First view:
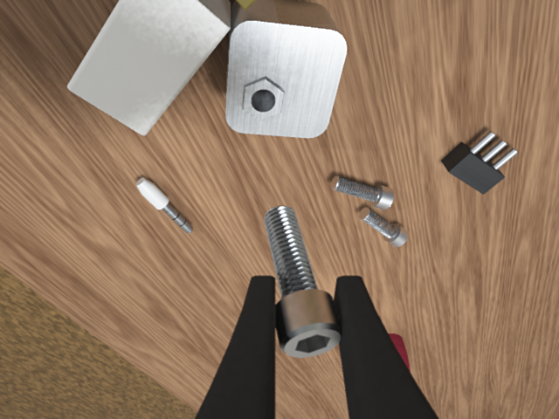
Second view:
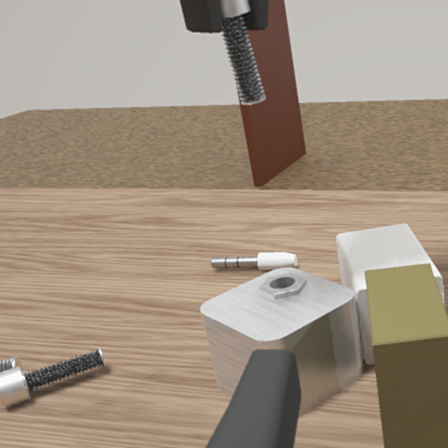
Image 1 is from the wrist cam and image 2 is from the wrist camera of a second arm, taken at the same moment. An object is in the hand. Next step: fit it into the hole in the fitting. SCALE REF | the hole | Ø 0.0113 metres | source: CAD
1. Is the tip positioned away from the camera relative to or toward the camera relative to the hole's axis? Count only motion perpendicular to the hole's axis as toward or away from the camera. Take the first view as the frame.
Toward

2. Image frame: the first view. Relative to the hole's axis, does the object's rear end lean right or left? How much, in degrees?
5.3 degrees right

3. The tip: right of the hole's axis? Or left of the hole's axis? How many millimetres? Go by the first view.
0.6 mm right

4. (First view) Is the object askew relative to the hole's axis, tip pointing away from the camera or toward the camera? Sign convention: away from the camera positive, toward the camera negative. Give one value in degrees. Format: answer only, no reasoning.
-3.4

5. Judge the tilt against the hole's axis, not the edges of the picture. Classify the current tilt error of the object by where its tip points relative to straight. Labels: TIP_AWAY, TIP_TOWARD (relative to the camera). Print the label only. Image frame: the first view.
TIP_TOWARD

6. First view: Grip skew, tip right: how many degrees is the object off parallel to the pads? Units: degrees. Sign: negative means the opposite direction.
-10.3
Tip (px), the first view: [279, 216]
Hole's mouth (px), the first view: [263, 100]
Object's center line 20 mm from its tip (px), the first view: [293, 268]
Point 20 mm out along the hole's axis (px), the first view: [266, 123]
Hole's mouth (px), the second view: [282, 282]
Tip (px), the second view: [253, 101]
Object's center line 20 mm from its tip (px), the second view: [238, 48]
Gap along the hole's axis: 78.6 mm
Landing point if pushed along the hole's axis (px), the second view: [284, 284]
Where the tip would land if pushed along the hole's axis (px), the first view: [264, 97]

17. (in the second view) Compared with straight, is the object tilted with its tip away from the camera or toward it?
It's tilted with its tip away from the camera.
